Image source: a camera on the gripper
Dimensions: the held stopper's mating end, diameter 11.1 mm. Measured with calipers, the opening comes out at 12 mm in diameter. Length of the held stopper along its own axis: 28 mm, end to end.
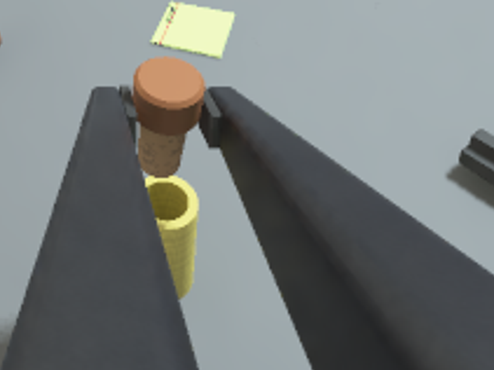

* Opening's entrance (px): x=165, y=200
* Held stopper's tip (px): x=158, y=160
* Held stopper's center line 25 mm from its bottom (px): x=168, y=88
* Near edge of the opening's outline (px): x=164, y=220
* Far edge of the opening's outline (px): x=165, y=181
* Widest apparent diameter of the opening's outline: 48 px
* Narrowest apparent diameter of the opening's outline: 39 px
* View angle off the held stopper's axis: 38°
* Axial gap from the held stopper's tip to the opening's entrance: 16 mm
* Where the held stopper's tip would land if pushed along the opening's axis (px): x=157, y=203
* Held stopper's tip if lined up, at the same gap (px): x=166, y=156

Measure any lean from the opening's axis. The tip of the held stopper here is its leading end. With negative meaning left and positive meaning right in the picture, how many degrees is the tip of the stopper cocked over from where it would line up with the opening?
-4°

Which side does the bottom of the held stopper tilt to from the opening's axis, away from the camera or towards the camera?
Away

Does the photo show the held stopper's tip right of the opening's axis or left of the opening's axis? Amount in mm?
Left, 2 mm

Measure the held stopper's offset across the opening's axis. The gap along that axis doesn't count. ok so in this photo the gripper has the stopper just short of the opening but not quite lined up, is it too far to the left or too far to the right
too far to the left

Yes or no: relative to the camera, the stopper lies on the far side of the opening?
No

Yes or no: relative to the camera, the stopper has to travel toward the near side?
No
